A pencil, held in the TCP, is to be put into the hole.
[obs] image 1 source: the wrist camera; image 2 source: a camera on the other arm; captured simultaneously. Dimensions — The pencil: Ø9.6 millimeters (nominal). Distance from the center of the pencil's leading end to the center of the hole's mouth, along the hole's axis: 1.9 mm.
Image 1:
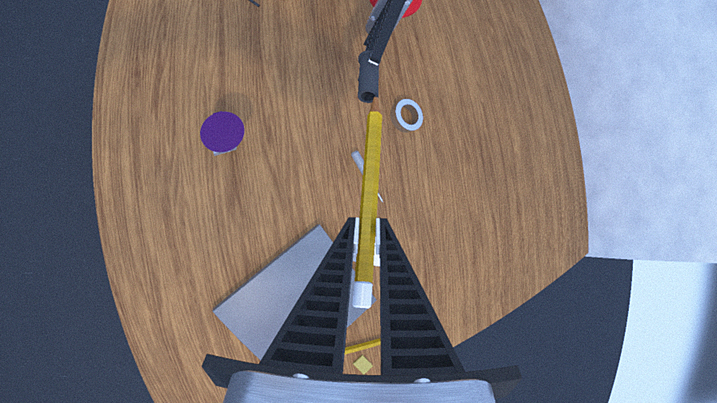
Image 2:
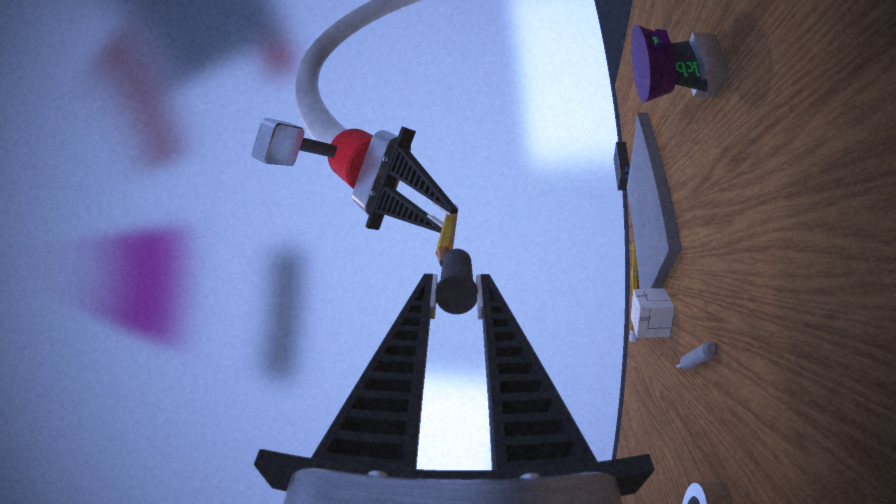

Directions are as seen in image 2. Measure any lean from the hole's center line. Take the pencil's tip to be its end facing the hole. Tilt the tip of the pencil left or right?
Right
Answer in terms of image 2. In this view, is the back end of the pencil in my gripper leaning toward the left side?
No
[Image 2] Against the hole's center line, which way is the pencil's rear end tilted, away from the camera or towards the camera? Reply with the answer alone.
Towards
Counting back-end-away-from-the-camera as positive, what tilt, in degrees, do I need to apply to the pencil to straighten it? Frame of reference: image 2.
1.5 degrees
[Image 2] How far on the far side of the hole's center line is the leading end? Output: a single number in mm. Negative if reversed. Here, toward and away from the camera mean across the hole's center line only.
3
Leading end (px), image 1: [376, 93]
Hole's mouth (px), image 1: [368, 96]
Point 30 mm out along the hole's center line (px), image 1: [366, 131]
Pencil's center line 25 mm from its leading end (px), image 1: [374, 122]
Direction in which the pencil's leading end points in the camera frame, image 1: [0.07, -0.94, 0.34]
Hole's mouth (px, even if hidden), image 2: [457, 262]
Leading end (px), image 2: [441, 265]
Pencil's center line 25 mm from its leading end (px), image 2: [444, 250]
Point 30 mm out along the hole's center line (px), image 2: [457, 245]
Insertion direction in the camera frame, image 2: [-0.01, 0.29, -0.96]
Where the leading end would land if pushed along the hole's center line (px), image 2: [441, 267]
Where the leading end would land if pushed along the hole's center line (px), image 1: [376, 90]
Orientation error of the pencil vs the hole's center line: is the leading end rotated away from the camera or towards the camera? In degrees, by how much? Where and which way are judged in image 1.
1.0° towards
